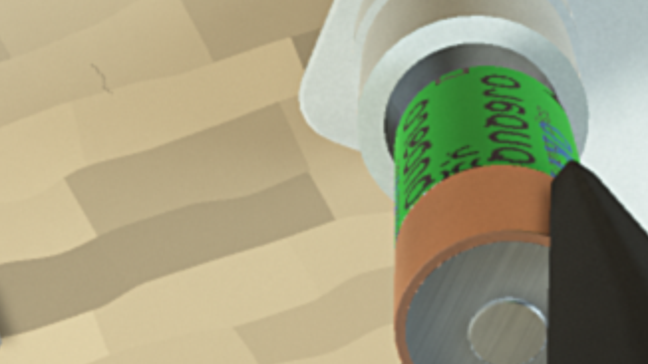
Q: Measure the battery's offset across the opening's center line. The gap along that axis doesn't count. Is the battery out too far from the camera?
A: Yes
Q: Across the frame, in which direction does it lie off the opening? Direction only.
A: right
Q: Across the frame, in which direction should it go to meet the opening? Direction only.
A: left
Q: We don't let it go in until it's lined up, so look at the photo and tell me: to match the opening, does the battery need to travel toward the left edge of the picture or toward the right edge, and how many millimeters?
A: Toward the left edge, 2 mm
